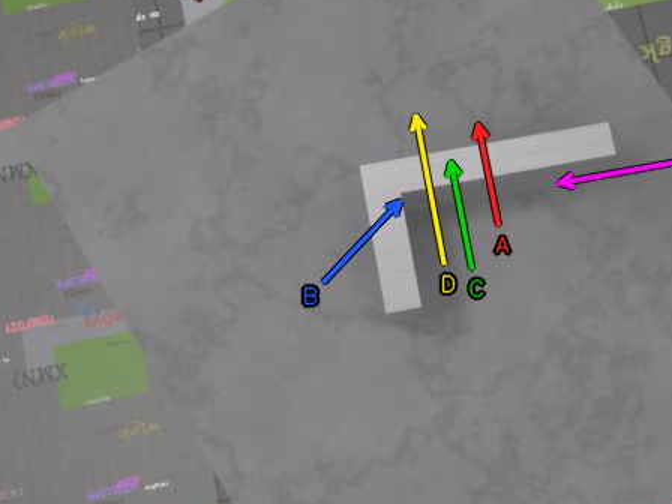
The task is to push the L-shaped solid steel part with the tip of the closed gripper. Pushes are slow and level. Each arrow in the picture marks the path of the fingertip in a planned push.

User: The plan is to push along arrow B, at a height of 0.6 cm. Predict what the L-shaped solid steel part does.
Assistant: It slides, and turns clockwise by about 10° (seen from above).
